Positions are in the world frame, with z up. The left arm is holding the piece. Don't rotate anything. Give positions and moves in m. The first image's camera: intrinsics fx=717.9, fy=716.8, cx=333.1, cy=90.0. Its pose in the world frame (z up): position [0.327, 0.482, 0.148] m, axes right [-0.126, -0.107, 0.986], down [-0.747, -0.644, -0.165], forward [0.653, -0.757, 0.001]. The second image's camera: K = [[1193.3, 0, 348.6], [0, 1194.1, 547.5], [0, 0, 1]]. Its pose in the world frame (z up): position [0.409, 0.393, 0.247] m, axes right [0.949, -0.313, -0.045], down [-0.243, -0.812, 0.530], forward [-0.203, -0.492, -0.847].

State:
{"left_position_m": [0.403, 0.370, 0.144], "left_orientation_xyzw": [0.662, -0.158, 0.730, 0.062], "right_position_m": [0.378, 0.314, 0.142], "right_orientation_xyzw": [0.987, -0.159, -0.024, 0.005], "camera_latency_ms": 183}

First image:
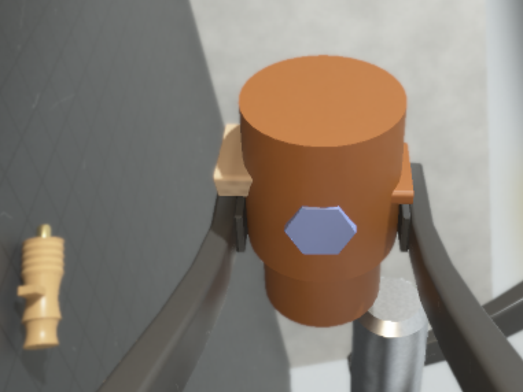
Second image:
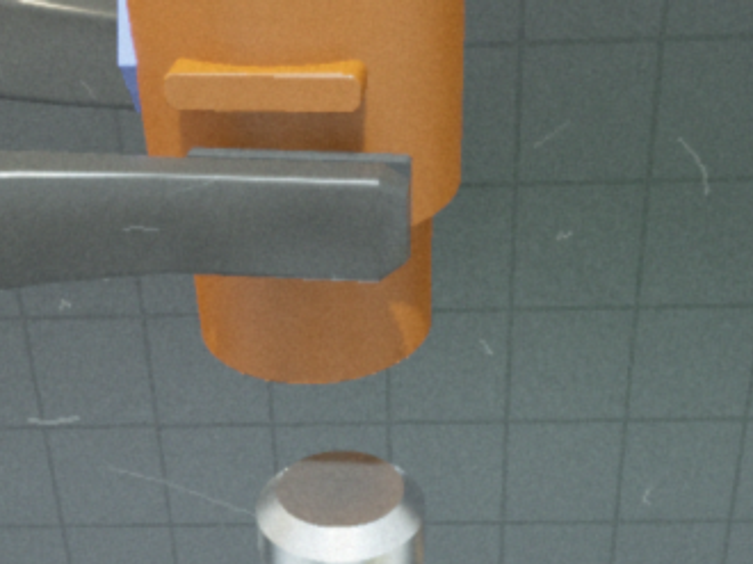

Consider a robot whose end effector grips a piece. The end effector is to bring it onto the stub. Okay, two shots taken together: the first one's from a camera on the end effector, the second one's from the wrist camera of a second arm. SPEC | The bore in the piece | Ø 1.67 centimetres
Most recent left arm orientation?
[0.662, -0.158, 0.730, 0.062]
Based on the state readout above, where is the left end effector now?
[0.403, 0.370, 0.144]
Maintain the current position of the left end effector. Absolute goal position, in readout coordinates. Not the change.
[0.403, 0.370, 0.144]
